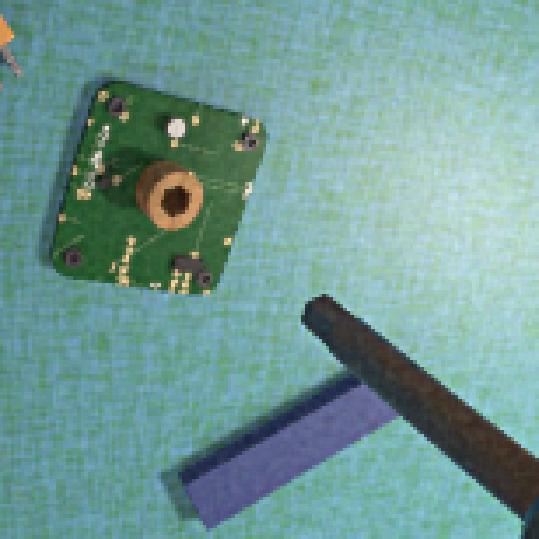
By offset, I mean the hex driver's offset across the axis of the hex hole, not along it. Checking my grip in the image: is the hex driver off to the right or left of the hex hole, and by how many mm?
Right, 2.4 mm
